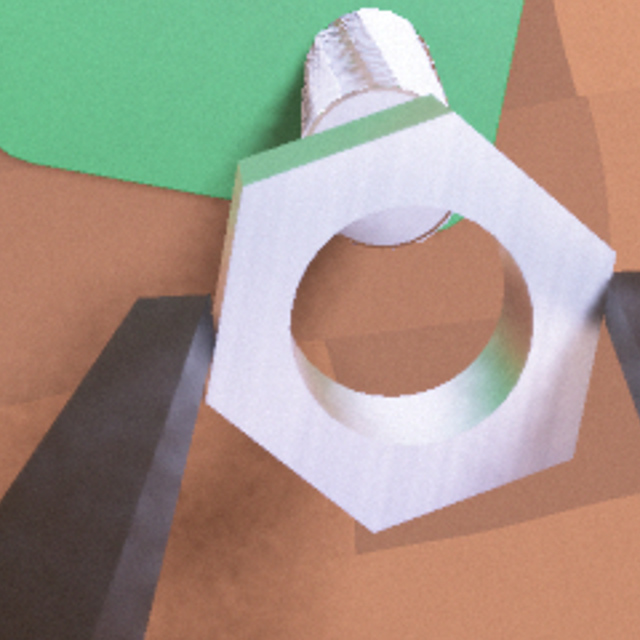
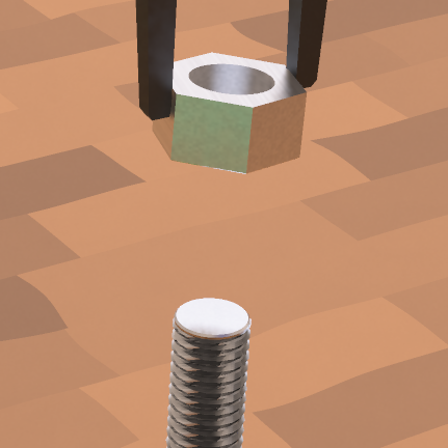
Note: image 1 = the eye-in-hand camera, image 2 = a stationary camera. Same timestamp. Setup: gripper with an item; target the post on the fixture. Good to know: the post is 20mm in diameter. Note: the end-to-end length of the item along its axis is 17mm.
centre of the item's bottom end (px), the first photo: (393, 288)
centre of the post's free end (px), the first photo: (383, 169)
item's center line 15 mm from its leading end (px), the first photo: (410, 322)
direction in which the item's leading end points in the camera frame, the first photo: [-0.18, -0.24, 0.96]
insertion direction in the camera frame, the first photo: [-0.11, -0.29, 0.95]
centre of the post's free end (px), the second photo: (212, 316)
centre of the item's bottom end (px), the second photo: (225, 144)
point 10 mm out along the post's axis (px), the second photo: (214, 281)
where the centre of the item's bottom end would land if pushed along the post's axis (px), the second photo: (214, 320)
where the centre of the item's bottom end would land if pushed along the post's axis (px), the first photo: (380, 185)

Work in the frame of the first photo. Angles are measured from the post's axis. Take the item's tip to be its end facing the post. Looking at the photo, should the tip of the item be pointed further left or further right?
It should be pointed further right.

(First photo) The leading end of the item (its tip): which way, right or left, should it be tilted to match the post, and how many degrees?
Right, 3.8°

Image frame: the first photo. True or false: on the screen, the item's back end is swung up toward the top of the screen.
True

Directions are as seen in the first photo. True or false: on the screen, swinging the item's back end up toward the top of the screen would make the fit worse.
True

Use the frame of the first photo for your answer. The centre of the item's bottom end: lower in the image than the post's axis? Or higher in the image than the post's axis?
lower

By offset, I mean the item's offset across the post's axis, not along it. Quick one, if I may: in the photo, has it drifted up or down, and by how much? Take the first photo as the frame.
Down, 1.9 mm
